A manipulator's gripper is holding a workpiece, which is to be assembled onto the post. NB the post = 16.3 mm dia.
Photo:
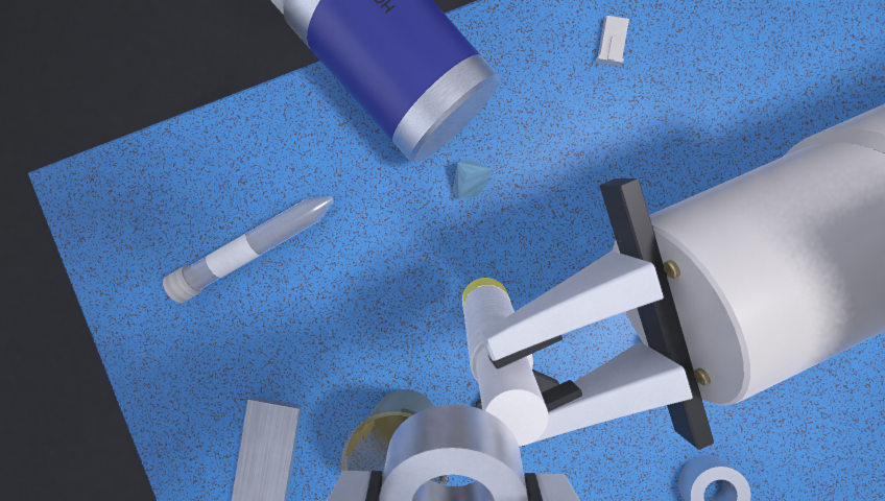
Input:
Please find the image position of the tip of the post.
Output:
(516, 418)
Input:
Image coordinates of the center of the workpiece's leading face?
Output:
(453, 458)
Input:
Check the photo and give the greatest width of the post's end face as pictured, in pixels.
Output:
64
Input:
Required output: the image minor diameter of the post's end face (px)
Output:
56
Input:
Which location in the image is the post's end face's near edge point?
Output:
(512, 390)
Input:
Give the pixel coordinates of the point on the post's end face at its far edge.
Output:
(519, 446)
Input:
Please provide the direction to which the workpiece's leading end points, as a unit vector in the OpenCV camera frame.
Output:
[0.03, -0.37, 0.93]
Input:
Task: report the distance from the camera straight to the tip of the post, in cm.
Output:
13.0 cm
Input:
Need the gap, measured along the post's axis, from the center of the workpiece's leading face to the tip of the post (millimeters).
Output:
6.1
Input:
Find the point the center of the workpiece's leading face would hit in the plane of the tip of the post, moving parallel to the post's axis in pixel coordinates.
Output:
(453, 442)
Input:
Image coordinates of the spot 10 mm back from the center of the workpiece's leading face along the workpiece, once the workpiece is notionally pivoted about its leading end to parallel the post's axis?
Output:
(454, 486)
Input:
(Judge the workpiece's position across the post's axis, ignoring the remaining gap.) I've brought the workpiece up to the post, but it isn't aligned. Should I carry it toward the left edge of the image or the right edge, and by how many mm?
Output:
The right edge, 16.8 mm
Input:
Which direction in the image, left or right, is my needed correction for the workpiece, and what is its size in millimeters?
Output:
Right, 16.8 mm
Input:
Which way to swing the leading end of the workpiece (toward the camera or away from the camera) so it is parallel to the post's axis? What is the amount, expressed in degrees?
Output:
7° away
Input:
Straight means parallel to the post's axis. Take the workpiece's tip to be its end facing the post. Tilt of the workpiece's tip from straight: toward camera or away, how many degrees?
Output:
Toward, 7°
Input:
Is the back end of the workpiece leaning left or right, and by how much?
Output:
Left, 3°
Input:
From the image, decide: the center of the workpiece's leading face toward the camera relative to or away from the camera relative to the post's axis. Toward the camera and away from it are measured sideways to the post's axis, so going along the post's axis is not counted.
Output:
away
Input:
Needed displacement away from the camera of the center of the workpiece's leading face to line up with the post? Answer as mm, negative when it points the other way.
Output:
-4.6
